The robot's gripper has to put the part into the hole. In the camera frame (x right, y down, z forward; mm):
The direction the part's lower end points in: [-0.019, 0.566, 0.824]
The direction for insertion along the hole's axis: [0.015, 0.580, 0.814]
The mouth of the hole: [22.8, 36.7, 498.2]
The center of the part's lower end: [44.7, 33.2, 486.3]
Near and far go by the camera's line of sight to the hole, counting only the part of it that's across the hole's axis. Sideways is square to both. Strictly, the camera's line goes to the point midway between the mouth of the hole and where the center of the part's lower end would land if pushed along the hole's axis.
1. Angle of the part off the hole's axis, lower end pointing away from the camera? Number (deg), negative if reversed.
+1
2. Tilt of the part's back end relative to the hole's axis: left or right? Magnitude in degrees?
Right, 2°
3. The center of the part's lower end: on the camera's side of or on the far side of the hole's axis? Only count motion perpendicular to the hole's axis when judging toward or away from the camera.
Camera's side
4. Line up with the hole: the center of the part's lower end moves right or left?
Left
